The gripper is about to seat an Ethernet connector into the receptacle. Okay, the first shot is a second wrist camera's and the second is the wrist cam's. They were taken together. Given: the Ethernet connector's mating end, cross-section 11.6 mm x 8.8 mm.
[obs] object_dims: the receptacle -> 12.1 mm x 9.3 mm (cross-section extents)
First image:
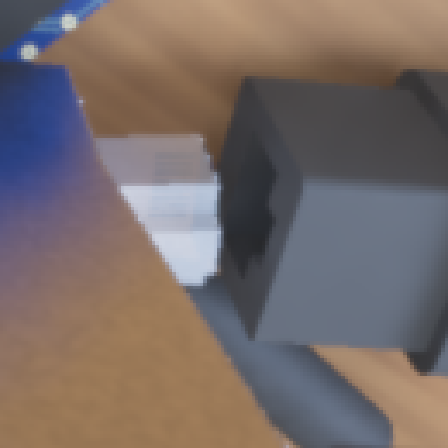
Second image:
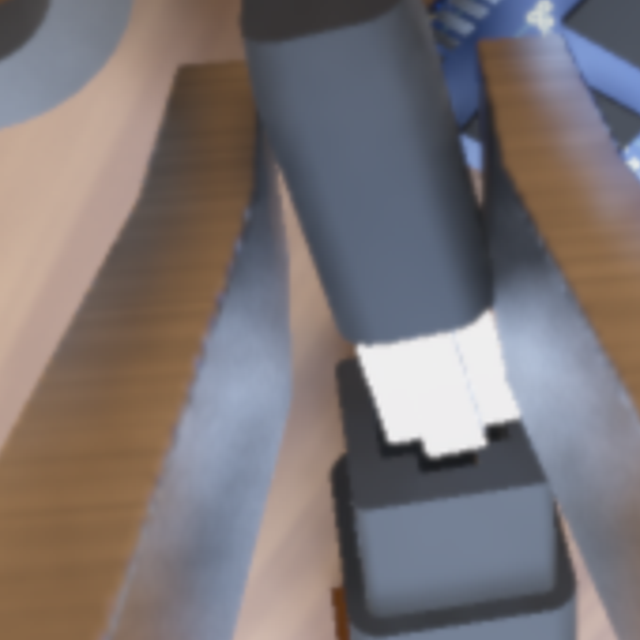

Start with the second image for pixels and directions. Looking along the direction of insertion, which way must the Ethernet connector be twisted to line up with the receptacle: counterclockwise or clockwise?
counterclockwise
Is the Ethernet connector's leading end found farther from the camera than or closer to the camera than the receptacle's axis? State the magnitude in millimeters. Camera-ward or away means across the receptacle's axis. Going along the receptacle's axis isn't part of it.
3 mm closer
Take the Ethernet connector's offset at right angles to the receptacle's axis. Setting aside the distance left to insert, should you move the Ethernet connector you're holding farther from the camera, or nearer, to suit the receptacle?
Farther
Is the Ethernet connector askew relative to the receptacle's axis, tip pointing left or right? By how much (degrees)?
9° right
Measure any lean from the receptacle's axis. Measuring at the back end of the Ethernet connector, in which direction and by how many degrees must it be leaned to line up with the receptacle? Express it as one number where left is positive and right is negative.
-9°
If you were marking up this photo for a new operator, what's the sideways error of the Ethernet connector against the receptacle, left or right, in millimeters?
Right, 1 mm
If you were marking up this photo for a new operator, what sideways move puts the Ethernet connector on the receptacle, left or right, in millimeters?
Left, 1 mm
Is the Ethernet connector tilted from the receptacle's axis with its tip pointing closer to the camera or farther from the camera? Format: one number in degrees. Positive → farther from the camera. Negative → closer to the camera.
-1
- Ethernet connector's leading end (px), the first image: [204, 209]
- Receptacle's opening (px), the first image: [248, 204]
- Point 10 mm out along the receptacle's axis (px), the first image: [142, 196]
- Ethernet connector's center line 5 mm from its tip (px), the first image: [147, 211]
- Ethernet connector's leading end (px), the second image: [451, 402]
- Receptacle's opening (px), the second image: [439, 418]
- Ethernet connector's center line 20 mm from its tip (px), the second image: [401, 242]
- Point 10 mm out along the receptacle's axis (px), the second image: [432, 344]
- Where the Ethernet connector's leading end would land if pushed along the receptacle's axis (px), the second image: [454, 439]
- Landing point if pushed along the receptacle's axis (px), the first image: [259, 213]
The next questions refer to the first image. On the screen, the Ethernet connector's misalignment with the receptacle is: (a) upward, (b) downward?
(b) downward
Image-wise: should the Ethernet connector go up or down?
Up
